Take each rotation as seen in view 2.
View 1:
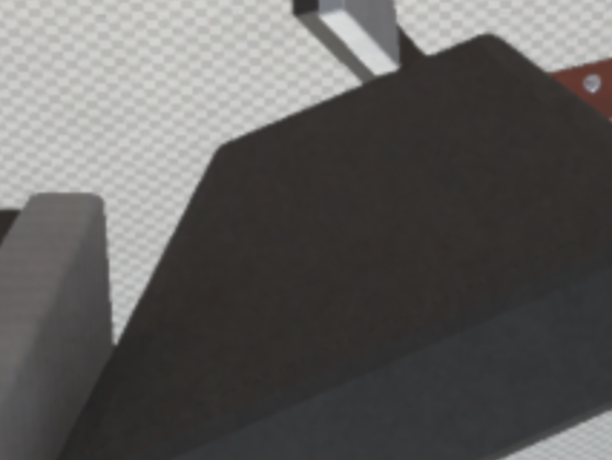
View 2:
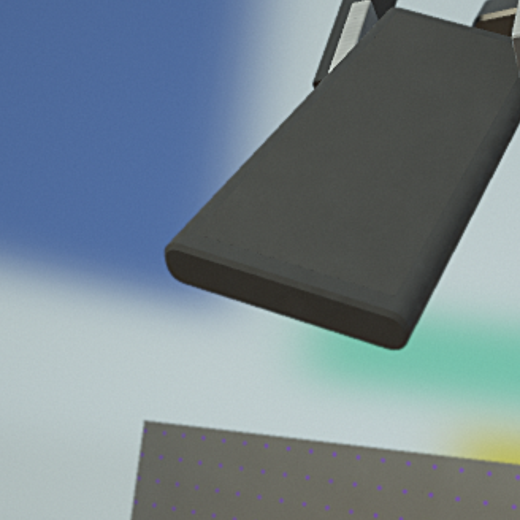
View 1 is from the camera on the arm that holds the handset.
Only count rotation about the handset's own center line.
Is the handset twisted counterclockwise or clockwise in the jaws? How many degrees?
clockwise, 23°

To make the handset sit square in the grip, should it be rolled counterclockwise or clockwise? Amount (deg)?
counterclockwise, 23°
